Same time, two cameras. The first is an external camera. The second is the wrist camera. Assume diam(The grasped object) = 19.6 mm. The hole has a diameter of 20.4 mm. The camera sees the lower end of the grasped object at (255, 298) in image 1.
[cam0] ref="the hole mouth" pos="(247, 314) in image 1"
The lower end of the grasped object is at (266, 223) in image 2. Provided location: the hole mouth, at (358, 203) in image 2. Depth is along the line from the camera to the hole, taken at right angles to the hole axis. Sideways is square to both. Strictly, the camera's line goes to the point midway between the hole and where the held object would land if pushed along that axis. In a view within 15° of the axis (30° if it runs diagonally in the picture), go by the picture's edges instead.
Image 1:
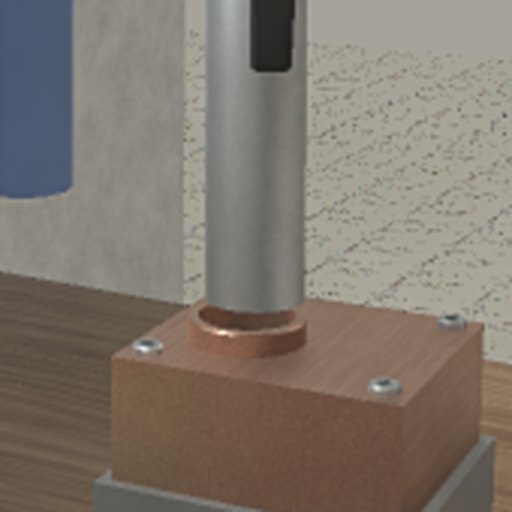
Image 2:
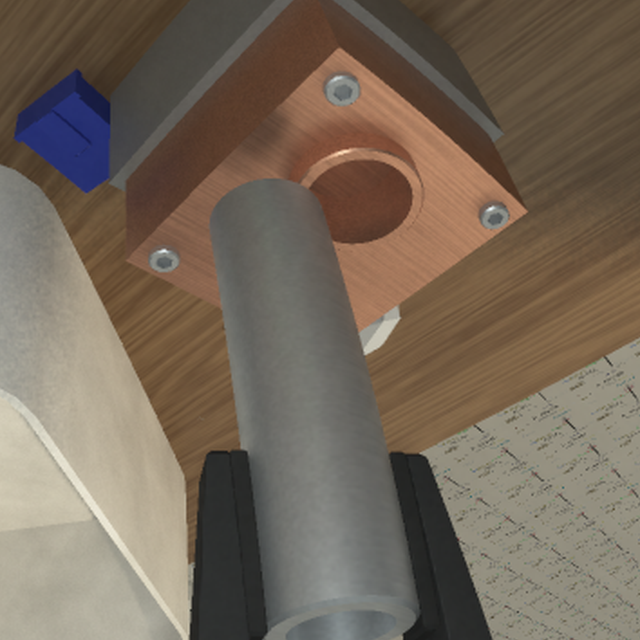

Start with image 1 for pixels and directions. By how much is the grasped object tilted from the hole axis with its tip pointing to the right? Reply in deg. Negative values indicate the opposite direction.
0
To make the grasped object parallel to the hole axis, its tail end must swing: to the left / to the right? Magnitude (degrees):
0°
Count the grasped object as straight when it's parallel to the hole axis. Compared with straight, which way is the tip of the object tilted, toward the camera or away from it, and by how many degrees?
Toward the camera, 2°
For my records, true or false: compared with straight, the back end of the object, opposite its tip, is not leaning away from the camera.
False
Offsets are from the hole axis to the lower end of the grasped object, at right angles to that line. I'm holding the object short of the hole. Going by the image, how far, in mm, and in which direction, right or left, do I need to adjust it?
1.6 mm, left
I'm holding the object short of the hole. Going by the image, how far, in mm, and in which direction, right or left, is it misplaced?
1.6 mm, right
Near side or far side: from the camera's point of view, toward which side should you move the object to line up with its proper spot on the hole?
Far side
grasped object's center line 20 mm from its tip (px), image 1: (255, 198)
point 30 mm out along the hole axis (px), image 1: (248, 173)
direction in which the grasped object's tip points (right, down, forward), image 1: [0.00, 0.99, 0.13]
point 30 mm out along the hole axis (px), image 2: (393, 326)
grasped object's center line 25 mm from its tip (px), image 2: (291, 334)
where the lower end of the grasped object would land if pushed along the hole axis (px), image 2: (260, 188)
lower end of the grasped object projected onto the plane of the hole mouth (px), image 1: (254, 344)
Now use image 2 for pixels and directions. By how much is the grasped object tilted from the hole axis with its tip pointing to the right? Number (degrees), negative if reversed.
-2
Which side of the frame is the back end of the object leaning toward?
Right
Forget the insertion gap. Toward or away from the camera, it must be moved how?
Away from the camera
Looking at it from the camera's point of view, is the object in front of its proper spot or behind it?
front
